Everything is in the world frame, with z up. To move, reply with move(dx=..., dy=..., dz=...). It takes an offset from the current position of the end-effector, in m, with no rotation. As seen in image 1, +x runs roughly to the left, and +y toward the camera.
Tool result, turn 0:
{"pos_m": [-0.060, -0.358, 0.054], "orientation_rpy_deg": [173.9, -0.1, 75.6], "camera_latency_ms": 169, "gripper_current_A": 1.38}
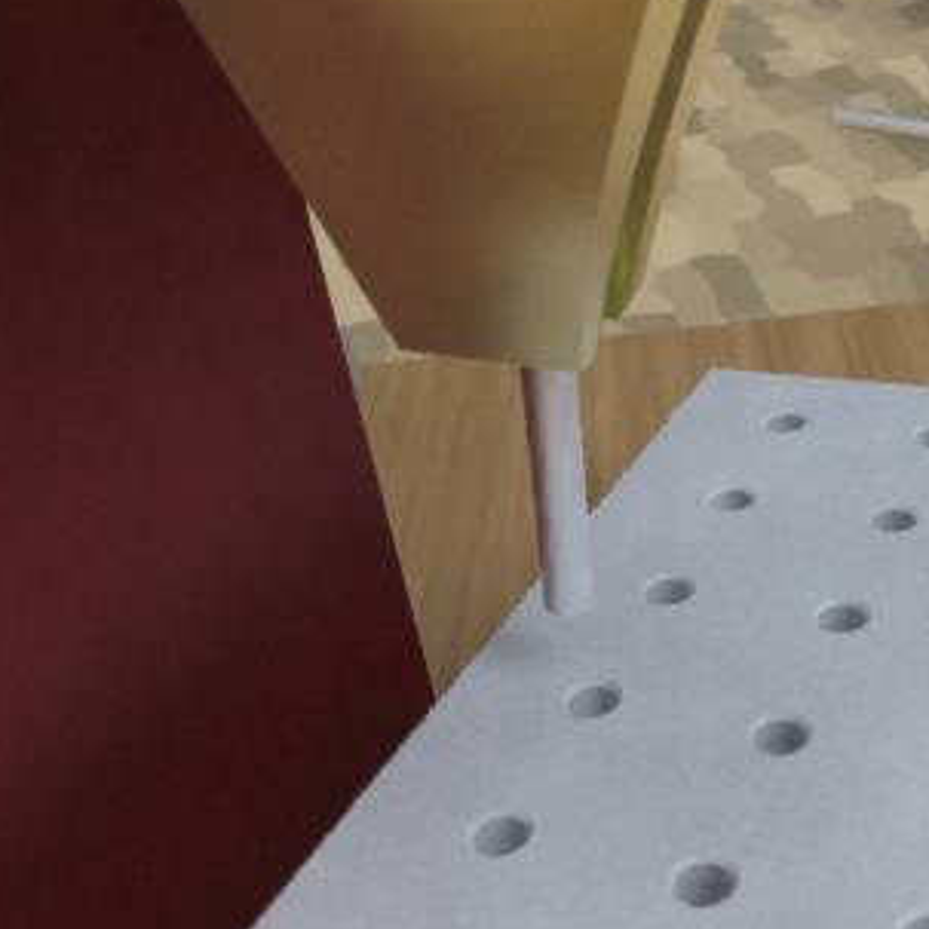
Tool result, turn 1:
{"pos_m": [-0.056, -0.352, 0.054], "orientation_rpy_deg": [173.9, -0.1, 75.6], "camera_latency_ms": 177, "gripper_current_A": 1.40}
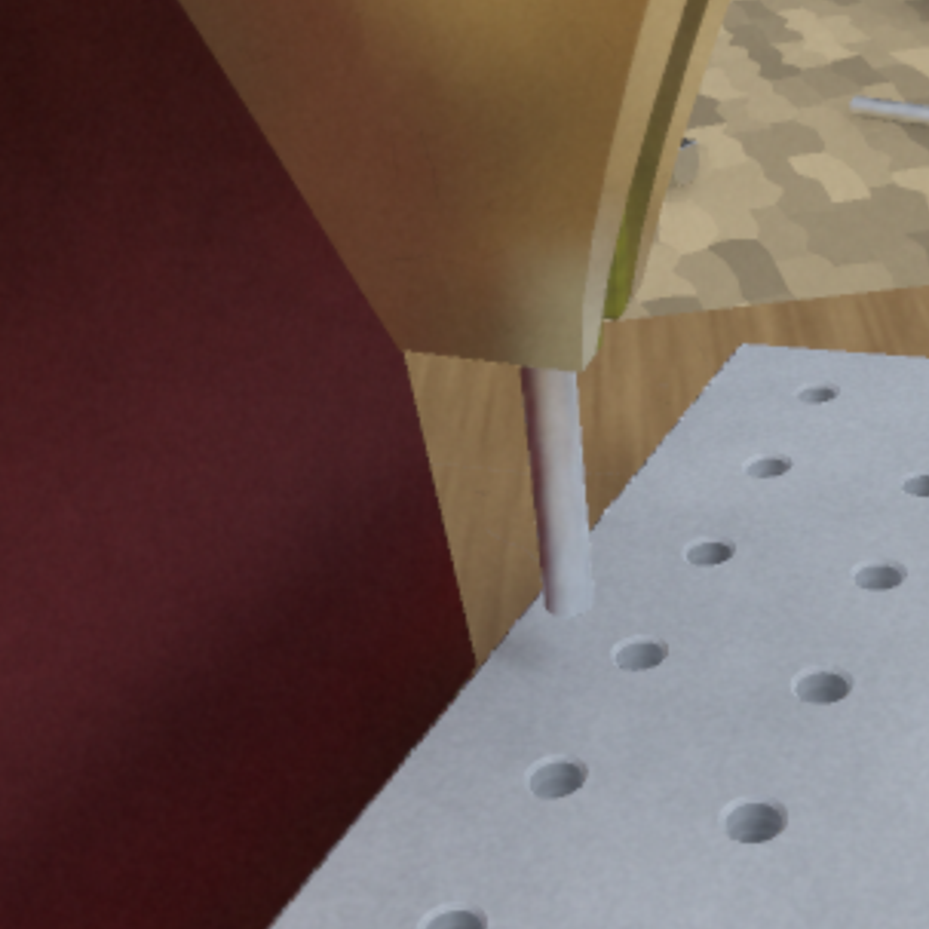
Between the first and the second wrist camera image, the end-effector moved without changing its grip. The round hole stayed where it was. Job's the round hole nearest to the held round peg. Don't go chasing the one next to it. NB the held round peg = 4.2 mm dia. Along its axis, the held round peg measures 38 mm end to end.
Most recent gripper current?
1.40 A

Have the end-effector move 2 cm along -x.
move(dx=-0.020, dy=0.000, dz=0.000)
